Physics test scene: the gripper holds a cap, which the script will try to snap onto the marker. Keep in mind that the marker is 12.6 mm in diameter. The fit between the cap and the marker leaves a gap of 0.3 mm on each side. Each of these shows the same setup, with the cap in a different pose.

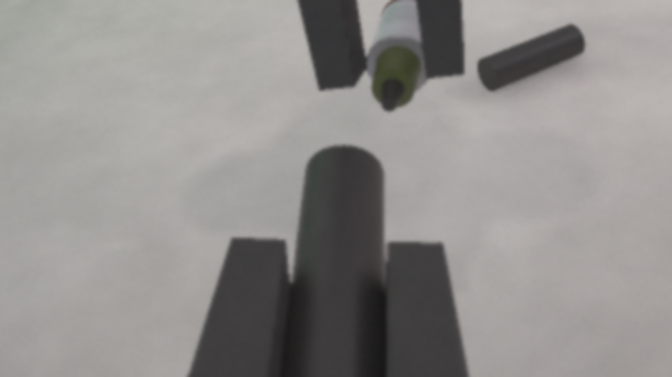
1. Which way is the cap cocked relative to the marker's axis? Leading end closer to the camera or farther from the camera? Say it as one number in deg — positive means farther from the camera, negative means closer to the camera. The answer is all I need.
-5
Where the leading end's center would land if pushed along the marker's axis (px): (367, 102)

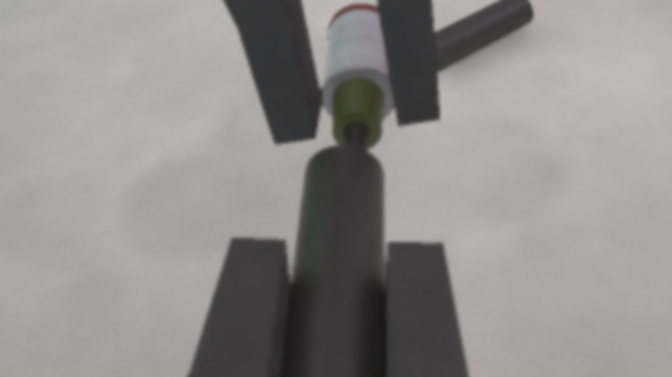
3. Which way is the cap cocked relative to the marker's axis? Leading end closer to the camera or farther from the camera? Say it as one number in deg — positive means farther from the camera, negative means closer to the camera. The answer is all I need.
0
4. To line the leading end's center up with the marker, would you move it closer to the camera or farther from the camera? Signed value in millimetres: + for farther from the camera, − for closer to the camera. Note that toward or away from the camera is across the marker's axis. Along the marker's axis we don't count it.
0.4
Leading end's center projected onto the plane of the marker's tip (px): (345, 155)

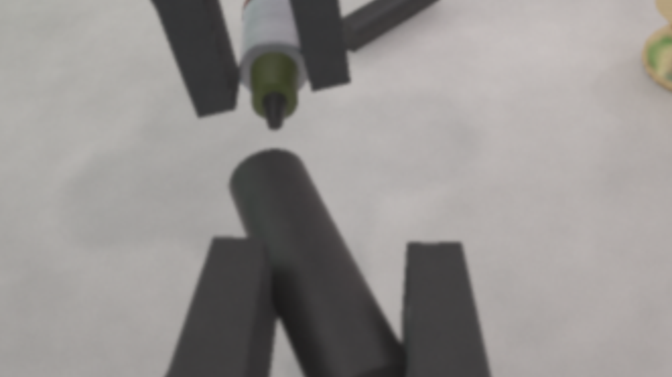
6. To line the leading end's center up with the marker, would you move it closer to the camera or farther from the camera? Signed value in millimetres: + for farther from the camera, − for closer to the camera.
0.5
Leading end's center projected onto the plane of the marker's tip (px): (266, 122)

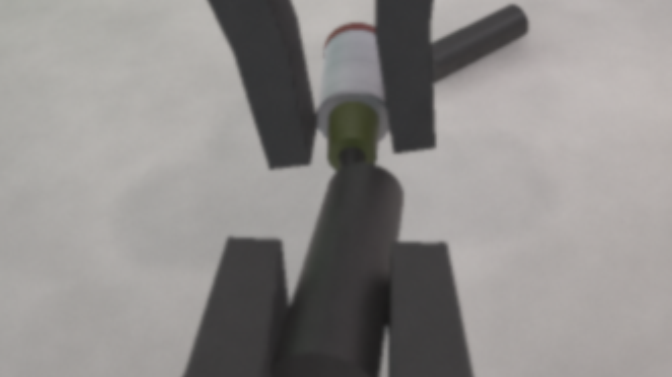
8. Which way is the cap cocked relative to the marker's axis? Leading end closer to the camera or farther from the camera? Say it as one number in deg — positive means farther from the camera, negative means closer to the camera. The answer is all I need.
10
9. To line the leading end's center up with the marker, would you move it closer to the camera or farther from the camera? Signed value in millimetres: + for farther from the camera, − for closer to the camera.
-0.1
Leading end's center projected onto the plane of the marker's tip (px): (365, 184)

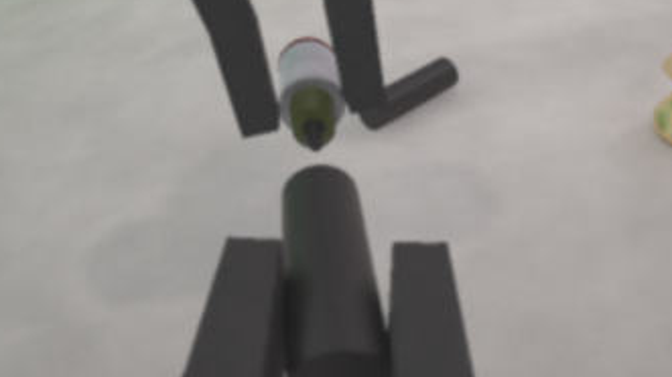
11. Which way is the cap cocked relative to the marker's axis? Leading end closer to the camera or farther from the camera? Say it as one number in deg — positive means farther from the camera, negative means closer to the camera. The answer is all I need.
0
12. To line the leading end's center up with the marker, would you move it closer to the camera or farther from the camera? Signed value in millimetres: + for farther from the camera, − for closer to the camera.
0.1
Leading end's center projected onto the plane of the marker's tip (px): (314, 144)

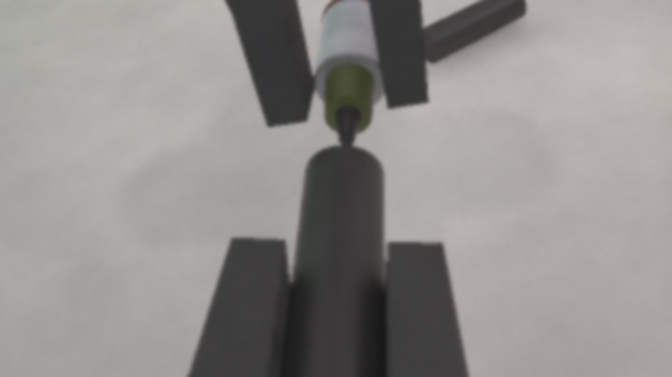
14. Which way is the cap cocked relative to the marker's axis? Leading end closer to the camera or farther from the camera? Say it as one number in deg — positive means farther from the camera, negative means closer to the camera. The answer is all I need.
0
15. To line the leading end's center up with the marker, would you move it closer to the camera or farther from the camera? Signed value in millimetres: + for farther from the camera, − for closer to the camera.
0.0
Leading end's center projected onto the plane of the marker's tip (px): (346, 139)

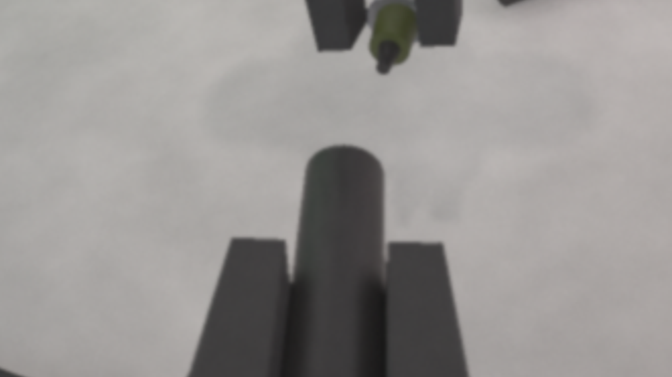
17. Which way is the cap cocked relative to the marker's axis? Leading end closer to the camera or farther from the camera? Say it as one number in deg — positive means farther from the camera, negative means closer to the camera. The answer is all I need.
9
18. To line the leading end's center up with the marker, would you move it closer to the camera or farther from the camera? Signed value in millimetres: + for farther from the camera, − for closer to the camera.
5.4
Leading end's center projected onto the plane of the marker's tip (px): (383, 52)

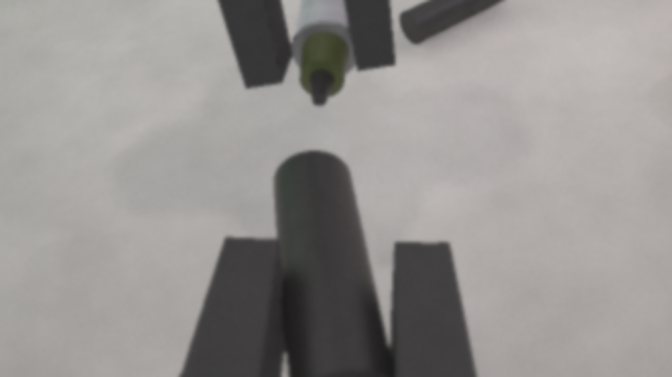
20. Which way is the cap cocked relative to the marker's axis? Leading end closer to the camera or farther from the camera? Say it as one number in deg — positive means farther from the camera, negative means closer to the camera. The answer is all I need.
5
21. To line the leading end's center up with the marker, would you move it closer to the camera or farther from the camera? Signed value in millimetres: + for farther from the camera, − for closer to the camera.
-2.7
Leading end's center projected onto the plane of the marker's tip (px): (320, 109)
